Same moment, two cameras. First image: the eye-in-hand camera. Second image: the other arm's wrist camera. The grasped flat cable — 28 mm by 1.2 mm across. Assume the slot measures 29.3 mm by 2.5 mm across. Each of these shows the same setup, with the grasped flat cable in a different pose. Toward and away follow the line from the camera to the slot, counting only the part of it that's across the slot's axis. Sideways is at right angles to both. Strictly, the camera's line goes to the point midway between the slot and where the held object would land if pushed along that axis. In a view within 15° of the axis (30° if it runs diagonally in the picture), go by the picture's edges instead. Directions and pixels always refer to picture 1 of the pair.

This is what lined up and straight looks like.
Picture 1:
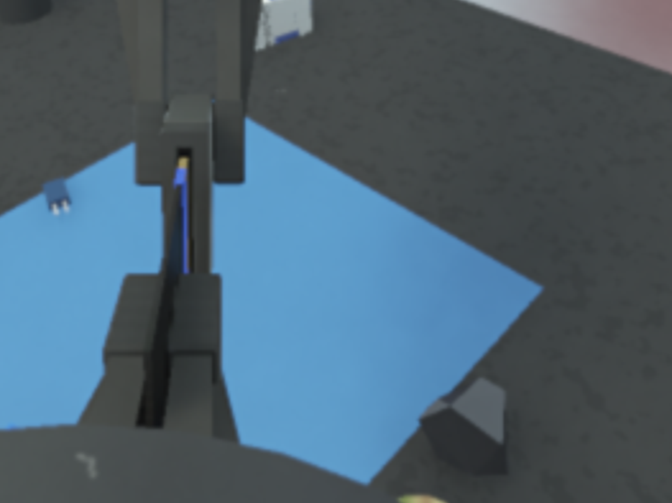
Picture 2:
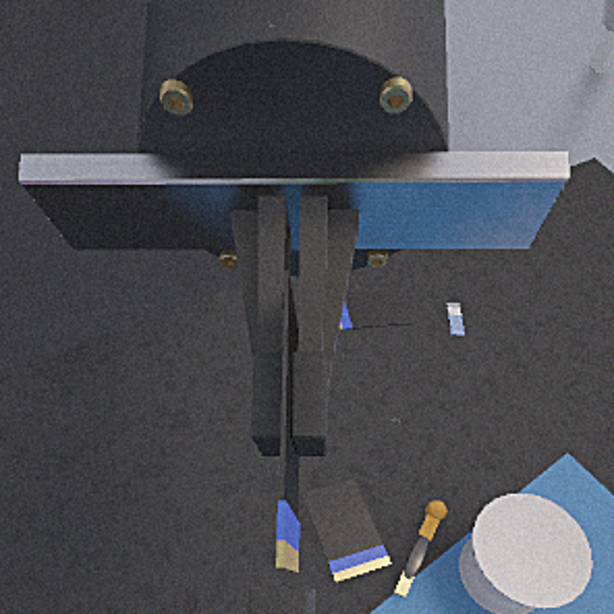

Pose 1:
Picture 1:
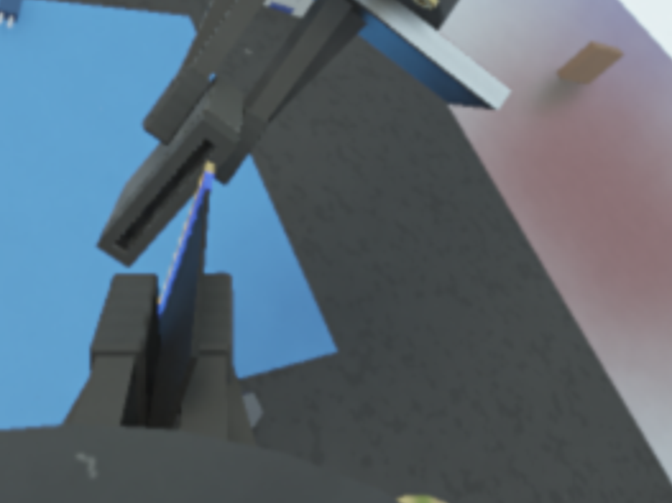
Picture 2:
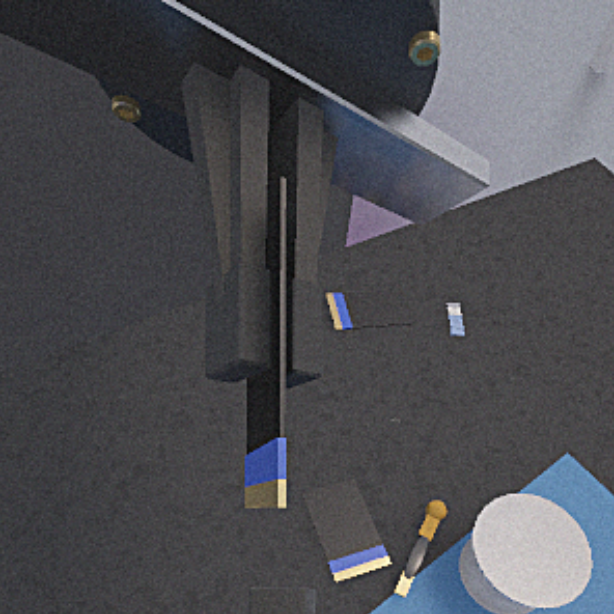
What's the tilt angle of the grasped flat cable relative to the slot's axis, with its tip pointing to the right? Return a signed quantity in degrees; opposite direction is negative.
-3

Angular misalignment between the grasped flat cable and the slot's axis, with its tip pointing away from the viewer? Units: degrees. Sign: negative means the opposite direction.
8

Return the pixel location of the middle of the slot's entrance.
(163, 198)

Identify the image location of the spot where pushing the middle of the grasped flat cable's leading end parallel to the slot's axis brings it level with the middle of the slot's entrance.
(195, 196)

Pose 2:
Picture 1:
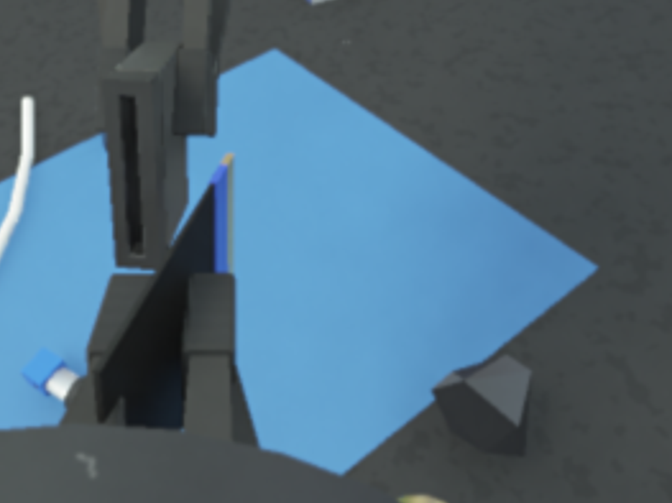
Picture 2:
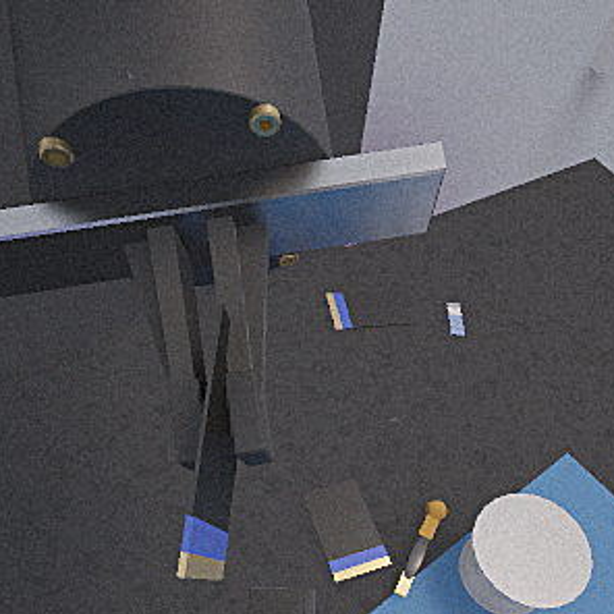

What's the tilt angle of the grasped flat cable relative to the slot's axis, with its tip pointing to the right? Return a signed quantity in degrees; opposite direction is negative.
5

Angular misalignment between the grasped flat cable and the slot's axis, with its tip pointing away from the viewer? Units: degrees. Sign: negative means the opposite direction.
-2

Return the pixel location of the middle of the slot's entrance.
(132, 179)

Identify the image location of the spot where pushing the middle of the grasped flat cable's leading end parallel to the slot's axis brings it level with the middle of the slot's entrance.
(232, 225)

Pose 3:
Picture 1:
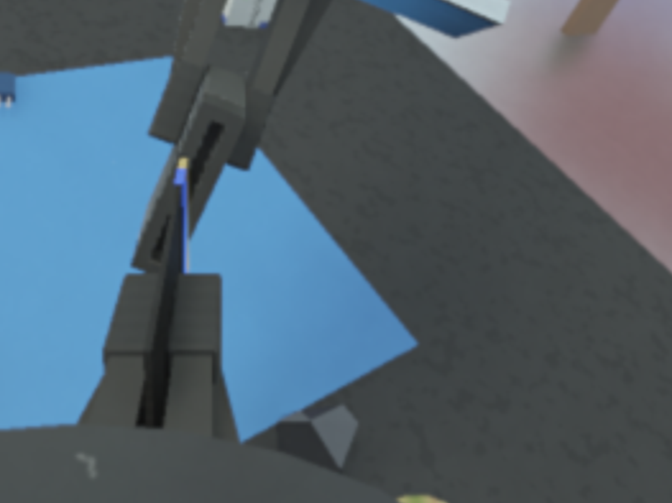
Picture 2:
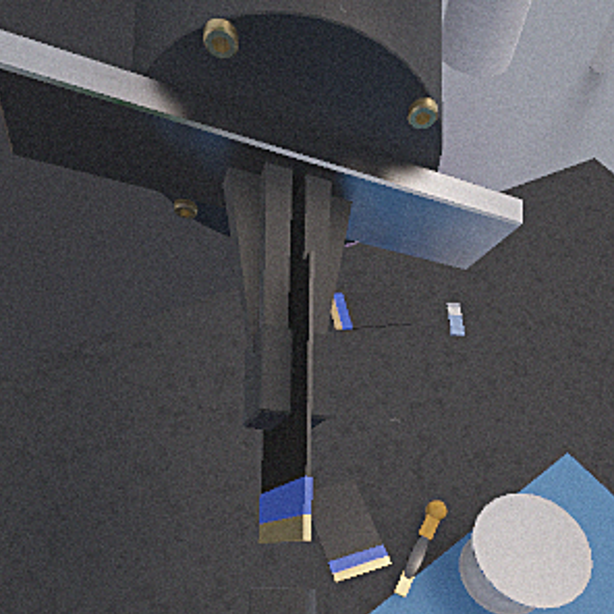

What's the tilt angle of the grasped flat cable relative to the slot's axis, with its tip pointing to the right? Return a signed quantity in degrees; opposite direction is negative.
0

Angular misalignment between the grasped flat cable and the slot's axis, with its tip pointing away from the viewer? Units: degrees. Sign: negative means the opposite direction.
3

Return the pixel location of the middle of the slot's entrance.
(185, 195)

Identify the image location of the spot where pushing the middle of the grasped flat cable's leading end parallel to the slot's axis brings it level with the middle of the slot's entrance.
(188, 213)
